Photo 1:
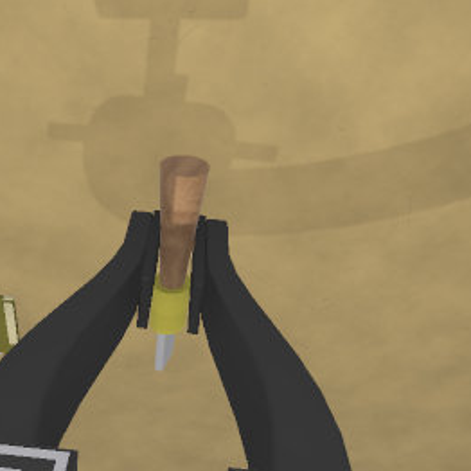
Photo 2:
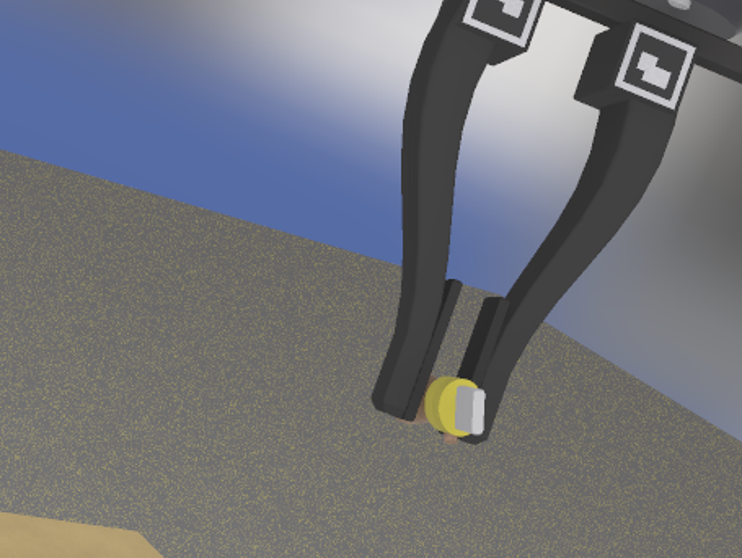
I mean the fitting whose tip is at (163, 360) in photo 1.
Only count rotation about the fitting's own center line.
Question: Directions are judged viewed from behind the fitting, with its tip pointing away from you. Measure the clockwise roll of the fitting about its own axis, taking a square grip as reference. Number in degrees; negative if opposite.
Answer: 17

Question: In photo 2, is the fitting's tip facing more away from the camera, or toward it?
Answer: Toward
